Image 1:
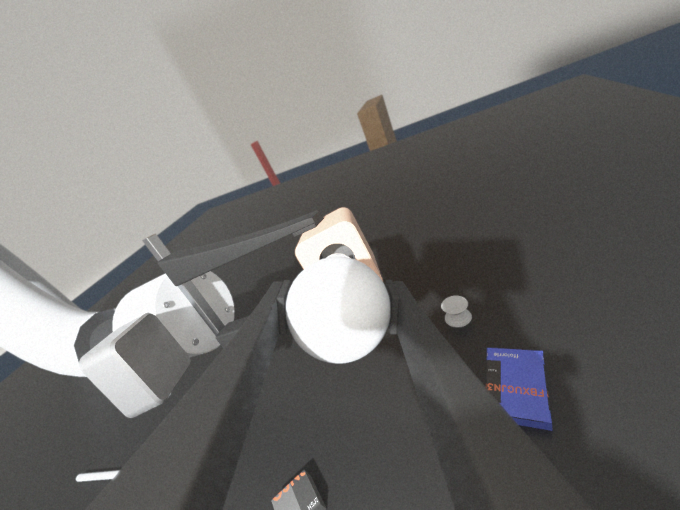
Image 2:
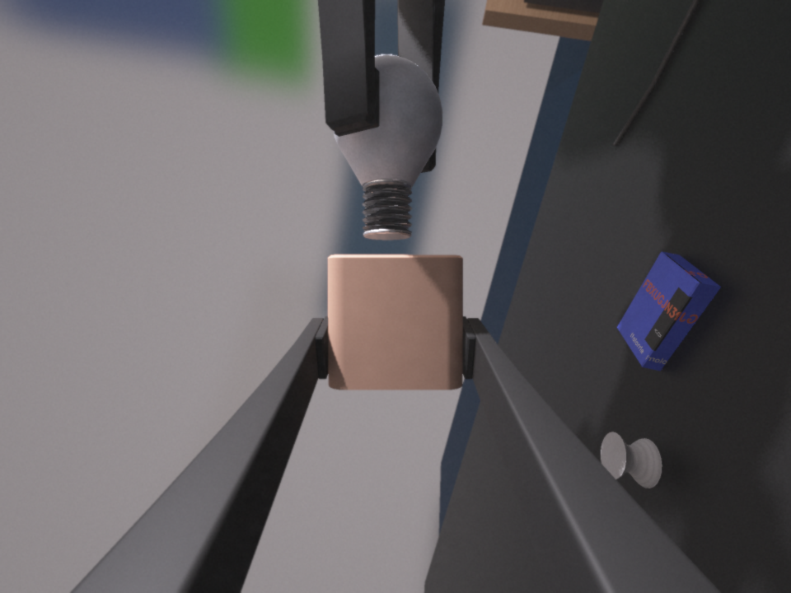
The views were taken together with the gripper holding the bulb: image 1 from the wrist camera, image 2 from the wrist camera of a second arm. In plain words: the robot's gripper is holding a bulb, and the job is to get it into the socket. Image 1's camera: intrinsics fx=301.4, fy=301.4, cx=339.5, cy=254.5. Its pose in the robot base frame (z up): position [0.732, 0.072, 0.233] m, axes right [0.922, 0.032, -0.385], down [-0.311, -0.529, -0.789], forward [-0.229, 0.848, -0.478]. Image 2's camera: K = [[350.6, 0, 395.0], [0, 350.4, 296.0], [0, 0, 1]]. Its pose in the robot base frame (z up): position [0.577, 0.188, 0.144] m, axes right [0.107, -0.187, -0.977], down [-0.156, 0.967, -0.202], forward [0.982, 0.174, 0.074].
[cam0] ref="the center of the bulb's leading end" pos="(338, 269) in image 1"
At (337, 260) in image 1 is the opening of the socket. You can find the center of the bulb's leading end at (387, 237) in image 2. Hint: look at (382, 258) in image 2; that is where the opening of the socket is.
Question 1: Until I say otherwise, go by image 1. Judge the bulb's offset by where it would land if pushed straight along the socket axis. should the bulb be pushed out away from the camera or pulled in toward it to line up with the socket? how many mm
pulled in toward the camera, 1.6 mm
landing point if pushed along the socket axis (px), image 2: (387, 258)
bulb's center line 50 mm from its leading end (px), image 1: (338, 325)
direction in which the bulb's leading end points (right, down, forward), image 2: [0.00, 1.00, 0.03]
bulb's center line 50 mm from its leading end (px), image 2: (387, 86)
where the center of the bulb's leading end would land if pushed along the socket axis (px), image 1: (338, 263)
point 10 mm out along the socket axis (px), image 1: (337, 268)
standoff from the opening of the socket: 0.74 cm
